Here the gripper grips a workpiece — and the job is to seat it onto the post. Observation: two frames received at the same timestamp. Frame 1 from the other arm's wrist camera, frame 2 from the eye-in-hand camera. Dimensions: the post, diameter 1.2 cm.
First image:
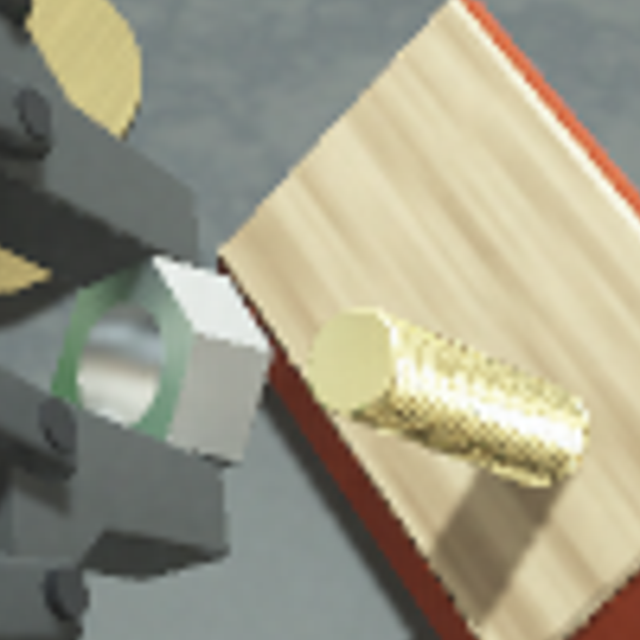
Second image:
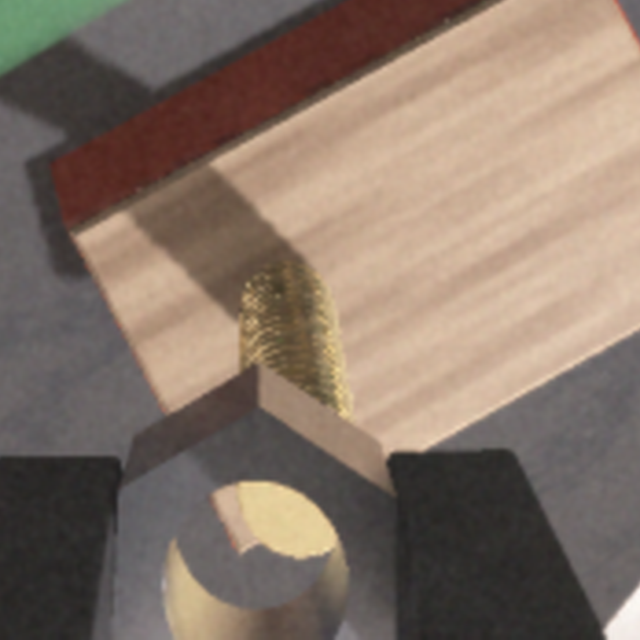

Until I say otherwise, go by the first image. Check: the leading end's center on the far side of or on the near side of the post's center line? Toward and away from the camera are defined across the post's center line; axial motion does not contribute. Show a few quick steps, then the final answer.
The first image: leading end at (198, 384), post at (350, 359)
The second image: leading end at (255, 516), post at (301, 493)
Let g be the gap along the axis, d the offset away from the first image's camera, and s the offset downward in the first image
s ≈ 7.8 mm
In the first image it looks 13.2 mm out along the axis: 0.62 g + 0.78 d - 0.02 s = 13.2
In the second image it looks 1.2 mm out along the axis: 0.51 g - 0.69 d - 0.52 s = 1.2
Solving: g = 16.1 mm, d = 4.3 mm
Answer: Far side
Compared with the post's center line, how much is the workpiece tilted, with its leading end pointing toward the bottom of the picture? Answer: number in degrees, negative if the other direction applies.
-5
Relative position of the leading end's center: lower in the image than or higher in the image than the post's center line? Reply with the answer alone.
Lower
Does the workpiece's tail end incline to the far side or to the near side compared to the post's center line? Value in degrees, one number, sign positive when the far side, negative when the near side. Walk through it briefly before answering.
If it were straight, the workpiece would be seen about 41° from end-on
It's seen about 49° from end-on
Its tail end leans 49 - 41 = 8° to the far side, so its leading end points to the near side
Answer: 8
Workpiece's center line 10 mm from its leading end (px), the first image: (121, 367)
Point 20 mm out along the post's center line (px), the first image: (231, 312)
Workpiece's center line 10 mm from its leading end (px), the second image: (255, 582)
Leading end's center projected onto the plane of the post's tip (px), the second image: (254, 406)
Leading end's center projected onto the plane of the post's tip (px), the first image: (294, 419)
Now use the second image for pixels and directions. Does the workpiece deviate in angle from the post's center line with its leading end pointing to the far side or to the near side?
Far side
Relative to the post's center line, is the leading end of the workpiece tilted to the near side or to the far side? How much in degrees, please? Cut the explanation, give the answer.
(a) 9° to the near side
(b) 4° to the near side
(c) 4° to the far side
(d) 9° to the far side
d
